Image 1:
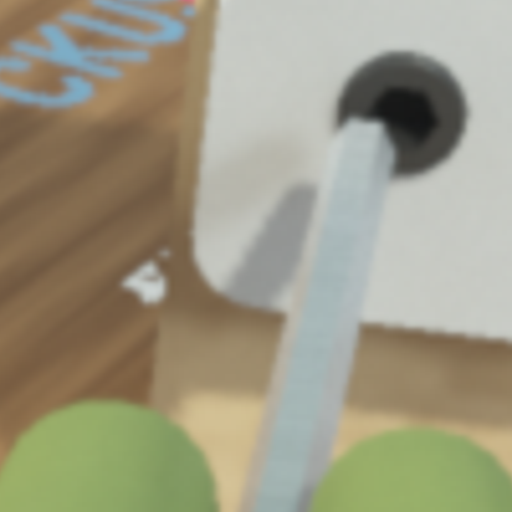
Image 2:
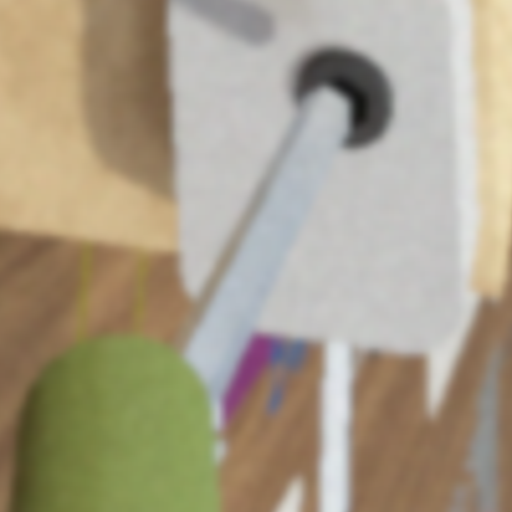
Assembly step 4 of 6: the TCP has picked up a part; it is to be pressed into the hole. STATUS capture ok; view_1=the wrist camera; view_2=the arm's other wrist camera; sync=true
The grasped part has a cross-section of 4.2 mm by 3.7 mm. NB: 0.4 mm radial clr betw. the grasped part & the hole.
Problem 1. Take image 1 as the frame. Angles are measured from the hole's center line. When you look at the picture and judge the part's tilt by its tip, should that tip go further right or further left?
The tip should go further left.

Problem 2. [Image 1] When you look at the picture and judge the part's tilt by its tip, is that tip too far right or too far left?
The tip is too far right.

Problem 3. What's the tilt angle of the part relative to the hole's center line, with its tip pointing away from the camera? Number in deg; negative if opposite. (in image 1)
-3

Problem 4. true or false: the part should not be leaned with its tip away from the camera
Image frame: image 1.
false
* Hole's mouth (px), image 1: [402, 118]
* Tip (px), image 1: [362, 146]
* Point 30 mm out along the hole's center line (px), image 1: [402, 317]
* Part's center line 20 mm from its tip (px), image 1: [329, 293]
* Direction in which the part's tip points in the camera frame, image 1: [0.07, -0.53, 0.84]
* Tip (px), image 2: [327, 111]
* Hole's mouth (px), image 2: [342, 104]
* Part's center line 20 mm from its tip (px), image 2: [252, 260]
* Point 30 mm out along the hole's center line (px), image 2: [257, 373]
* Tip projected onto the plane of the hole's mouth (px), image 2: [339, 75]
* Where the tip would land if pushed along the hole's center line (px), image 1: [363, 116]
